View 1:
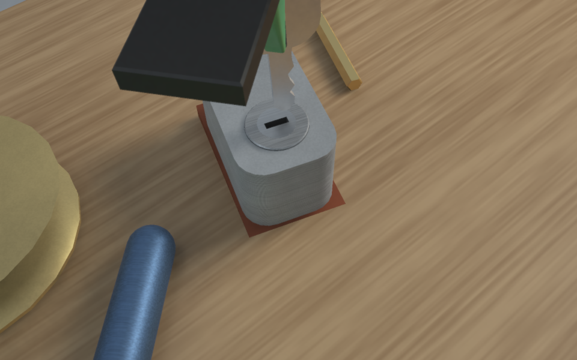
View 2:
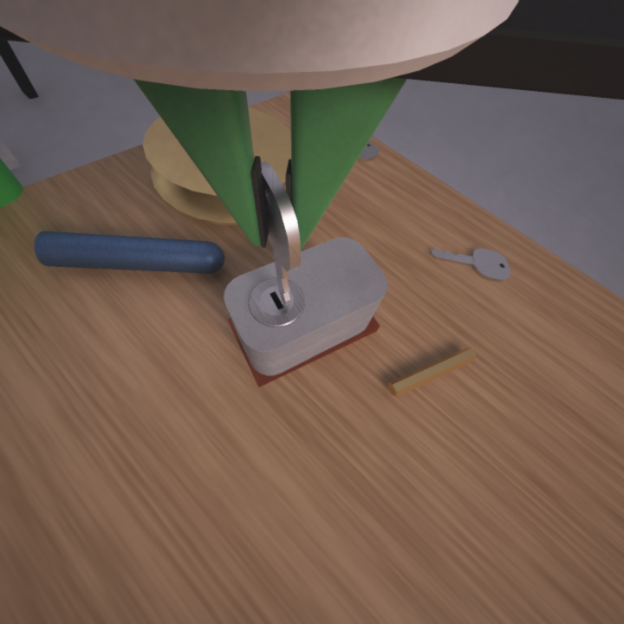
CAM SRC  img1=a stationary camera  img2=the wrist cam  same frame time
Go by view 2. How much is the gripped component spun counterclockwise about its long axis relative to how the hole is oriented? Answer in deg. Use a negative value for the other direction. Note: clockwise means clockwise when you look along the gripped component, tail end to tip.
-4
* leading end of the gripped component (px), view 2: [285, 301]
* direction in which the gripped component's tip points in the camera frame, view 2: [-0.02, 0.48, 0.88]
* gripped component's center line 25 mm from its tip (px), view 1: [280, 58]
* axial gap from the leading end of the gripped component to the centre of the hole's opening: 4.1 mm
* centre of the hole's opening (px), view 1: [276, 122]
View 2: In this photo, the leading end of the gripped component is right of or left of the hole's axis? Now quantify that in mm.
right, 3.5 mm
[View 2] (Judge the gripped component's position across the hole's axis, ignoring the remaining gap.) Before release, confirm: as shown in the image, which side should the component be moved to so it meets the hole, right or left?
Left
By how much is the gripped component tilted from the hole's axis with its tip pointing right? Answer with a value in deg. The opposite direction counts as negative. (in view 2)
2
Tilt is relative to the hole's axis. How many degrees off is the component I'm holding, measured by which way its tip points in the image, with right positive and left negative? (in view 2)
2°
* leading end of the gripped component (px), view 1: [285, 107]
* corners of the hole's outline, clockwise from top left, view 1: [263, 123], [286, 116], [289, 122], [266, 129]
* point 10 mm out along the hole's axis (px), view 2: [275, 287]
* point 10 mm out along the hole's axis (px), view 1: [275, 104]
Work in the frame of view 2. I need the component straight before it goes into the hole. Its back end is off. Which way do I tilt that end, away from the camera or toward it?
Toward the camera.
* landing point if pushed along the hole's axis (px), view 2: [285, 306]
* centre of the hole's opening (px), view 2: [276, 300]
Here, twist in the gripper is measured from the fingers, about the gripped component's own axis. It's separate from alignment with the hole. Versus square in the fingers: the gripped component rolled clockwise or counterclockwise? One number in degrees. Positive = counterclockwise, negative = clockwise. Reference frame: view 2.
29
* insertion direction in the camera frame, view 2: [-0.06, 0.45, 0.89]
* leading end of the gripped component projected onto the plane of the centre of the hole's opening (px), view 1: [285, 115]
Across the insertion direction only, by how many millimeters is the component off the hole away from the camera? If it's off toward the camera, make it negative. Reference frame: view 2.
-3.1 mm
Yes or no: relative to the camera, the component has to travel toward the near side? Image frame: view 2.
No
